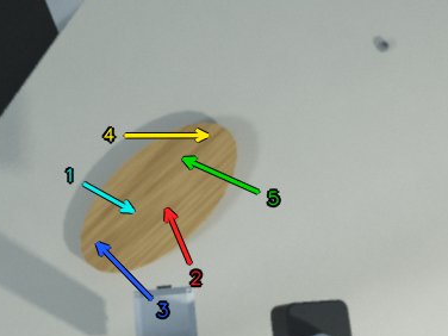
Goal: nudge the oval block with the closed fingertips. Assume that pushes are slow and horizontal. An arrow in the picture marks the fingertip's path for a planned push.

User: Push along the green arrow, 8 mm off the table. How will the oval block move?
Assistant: It slides, and turns counterclockwise by about 30° (seen from above).
